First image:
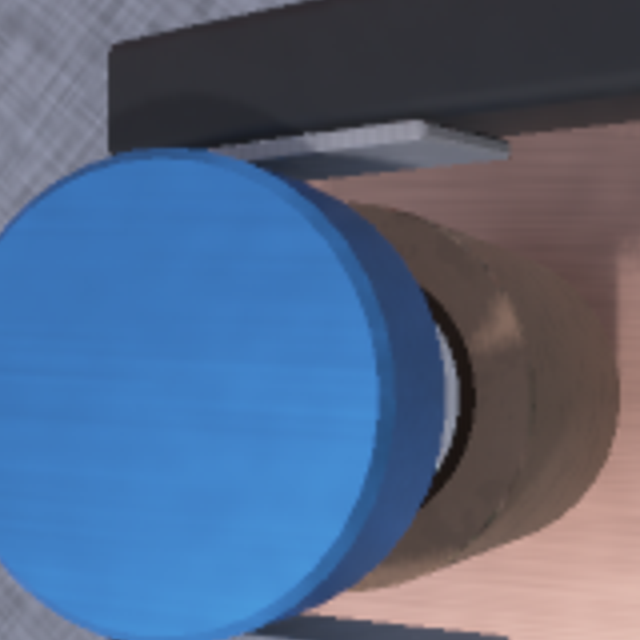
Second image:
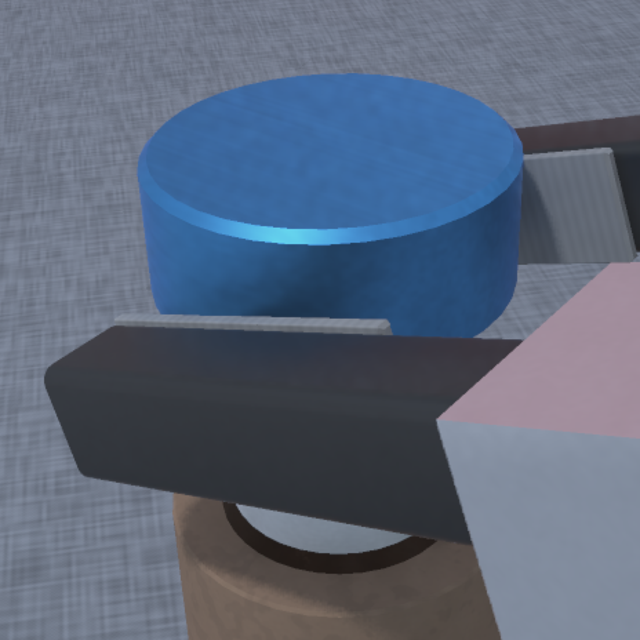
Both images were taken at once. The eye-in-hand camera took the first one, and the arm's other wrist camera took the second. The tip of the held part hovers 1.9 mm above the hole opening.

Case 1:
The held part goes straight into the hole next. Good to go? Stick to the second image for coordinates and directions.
Yes. It's lined up and straight, so slide it straight in.
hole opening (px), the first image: [343, 397]
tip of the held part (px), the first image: [337, 397]
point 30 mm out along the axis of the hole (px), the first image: [229, 397]
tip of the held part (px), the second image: [338, 478]
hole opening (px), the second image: [339, 490]
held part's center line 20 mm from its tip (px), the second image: [334, 339]
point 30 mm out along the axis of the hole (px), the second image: [331, 276]
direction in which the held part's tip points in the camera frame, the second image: [0.07, 0.85, 0.52]
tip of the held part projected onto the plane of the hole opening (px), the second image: [339, 490]
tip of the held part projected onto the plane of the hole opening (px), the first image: [343, 397]
